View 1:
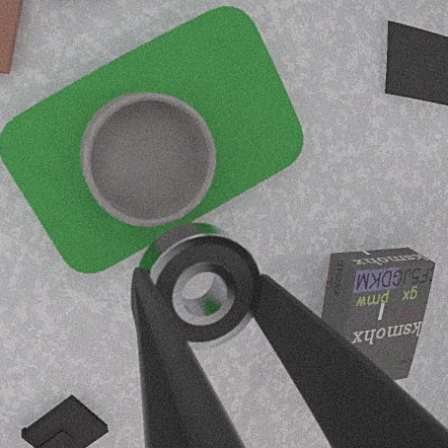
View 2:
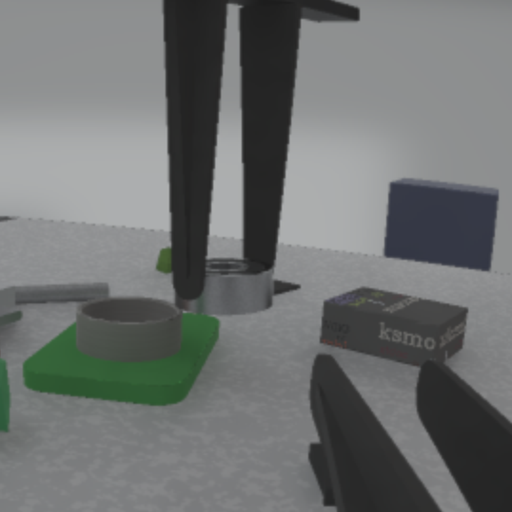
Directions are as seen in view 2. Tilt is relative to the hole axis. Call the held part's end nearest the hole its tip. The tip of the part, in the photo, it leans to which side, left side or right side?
right
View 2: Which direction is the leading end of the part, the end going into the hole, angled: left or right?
right
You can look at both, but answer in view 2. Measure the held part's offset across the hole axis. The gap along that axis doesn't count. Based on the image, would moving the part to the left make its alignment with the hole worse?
No
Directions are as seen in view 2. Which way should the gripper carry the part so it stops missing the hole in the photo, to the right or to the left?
It should carry it to the left.
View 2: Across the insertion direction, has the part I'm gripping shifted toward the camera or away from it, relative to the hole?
It has shifted toward the camera.
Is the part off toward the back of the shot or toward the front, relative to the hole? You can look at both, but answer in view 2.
Toward the front
